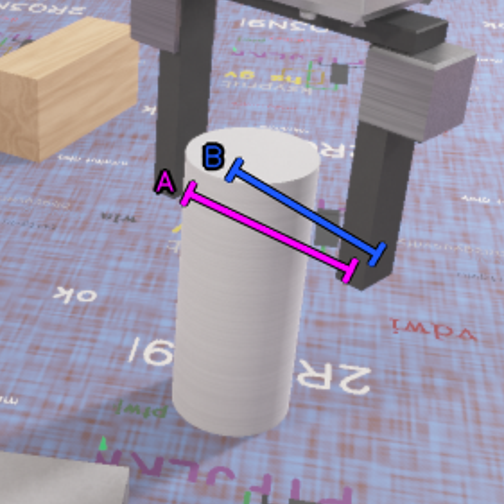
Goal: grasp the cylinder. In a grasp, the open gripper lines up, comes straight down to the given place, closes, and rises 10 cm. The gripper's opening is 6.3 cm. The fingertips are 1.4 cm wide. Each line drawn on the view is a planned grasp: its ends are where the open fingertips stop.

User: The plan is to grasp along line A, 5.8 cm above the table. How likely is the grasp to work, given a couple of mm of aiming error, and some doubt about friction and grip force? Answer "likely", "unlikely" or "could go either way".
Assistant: likely
